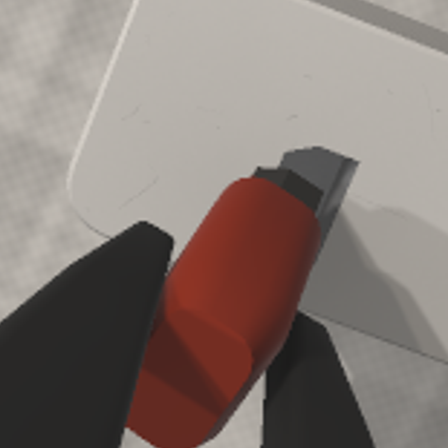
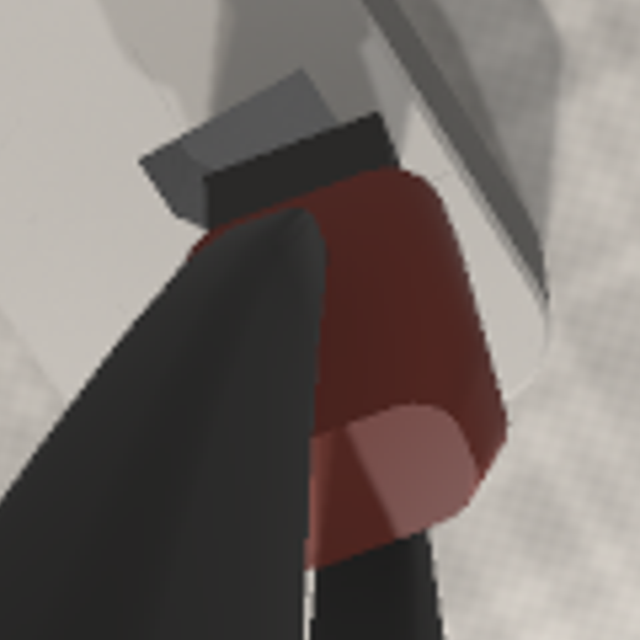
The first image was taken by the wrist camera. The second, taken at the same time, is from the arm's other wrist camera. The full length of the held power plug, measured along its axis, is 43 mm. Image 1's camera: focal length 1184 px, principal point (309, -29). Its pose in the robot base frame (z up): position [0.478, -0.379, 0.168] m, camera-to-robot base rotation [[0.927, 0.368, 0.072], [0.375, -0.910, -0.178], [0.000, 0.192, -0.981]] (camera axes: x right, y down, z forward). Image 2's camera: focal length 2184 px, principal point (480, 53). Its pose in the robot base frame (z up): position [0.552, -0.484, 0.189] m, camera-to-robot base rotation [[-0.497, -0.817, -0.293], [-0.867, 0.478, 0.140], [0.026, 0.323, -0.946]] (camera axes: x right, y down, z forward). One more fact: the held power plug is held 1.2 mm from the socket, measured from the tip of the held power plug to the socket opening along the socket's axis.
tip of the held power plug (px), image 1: (264, 216)
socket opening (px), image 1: (302, 201)
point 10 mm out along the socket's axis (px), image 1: (302, 231)
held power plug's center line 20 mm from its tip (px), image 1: (232, 280)
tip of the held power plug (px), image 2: (310, 186)
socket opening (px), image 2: (250, 161)
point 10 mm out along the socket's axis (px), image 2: (241, 207)
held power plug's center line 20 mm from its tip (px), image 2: (329, 308)
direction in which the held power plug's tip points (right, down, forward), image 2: [-0.14, -0.41, 0.90]
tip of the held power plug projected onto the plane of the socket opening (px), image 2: (311, 181)
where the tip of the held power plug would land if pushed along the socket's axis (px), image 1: (265, 213)
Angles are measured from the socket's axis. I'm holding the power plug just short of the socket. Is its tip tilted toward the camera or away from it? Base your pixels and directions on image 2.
Toward the camera.
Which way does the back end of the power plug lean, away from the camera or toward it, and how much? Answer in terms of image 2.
Away from the camera, 5 degrees.
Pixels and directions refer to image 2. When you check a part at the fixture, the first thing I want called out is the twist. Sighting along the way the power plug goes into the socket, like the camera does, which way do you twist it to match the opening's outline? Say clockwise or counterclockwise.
counterclockwise
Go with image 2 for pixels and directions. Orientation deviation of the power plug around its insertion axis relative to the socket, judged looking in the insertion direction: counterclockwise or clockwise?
clockwise
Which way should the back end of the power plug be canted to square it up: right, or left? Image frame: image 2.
It should be canted left.
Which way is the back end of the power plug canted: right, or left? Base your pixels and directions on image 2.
It's canted right.
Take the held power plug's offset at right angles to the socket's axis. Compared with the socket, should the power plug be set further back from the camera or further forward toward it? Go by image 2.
Further forward
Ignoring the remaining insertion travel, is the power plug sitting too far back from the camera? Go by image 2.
Yes.
